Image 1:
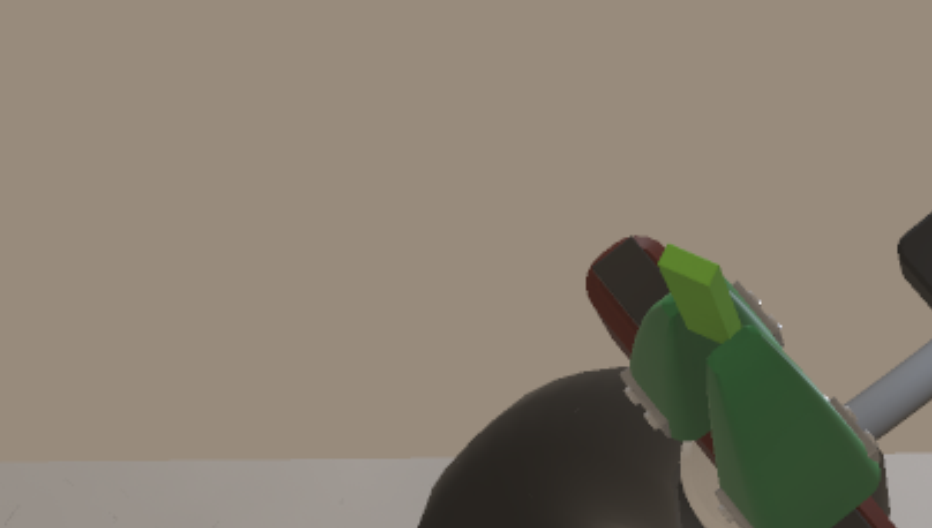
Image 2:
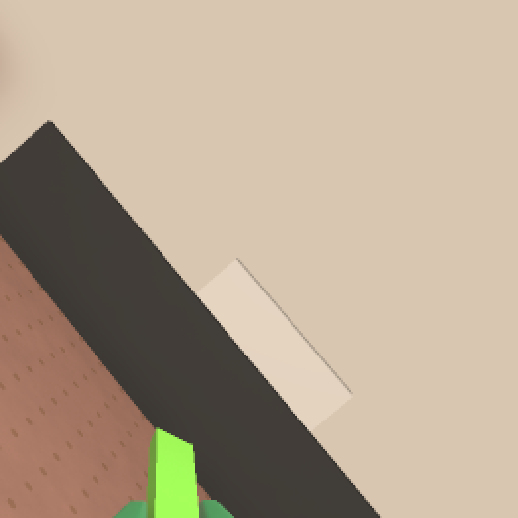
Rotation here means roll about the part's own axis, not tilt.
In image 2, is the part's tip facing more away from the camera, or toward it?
Away
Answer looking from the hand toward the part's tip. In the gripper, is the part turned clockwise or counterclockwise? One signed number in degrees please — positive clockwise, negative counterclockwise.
+27
